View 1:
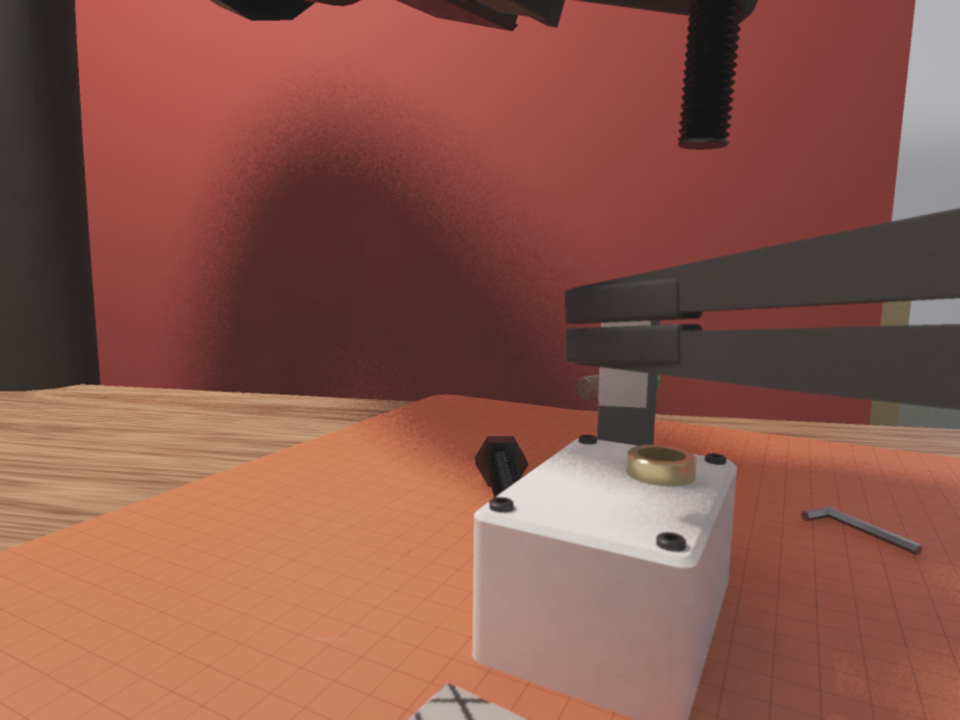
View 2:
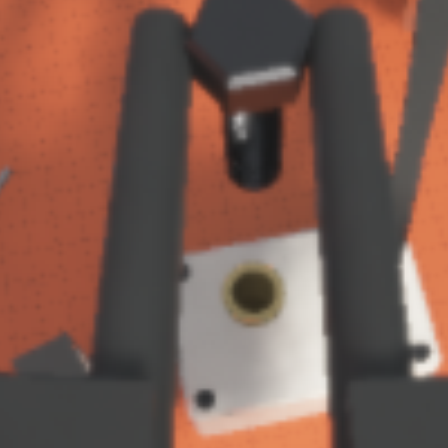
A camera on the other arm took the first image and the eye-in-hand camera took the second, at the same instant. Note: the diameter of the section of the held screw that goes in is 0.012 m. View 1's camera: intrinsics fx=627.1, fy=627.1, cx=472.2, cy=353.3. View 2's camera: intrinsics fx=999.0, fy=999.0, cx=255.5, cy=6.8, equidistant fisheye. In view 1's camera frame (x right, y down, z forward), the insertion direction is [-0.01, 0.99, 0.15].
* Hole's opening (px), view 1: (661, 454)
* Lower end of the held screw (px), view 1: (702, 145)
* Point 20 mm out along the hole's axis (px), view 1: (665, 379)
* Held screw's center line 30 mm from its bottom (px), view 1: (715, 10)
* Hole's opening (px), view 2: (253, 291)
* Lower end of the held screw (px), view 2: (254, 166)
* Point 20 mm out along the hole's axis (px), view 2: (253, 271)
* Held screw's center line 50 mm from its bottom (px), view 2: (250, 42)
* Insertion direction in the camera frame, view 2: [0.00, 0.52, 0.85]
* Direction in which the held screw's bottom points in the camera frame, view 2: [0.01, 0.54, 0.84]
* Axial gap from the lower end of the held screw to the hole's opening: 77 mm
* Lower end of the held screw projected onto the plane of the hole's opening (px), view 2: (253, 271)
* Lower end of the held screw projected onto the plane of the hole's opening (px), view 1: (682, 458)

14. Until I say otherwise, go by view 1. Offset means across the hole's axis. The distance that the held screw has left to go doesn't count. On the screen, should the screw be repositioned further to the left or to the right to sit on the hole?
It should be repositioned further to the left.

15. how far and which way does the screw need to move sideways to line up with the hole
5 mm left

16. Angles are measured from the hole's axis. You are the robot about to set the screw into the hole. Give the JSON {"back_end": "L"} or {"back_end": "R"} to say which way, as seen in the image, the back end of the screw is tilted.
{"back_end": "R"}

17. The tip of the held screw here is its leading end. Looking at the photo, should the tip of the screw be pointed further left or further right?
It should be pointed further right.

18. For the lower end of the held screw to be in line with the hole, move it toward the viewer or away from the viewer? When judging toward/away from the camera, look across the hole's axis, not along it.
Away

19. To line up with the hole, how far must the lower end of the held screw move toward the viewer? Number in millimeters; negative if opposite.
-2
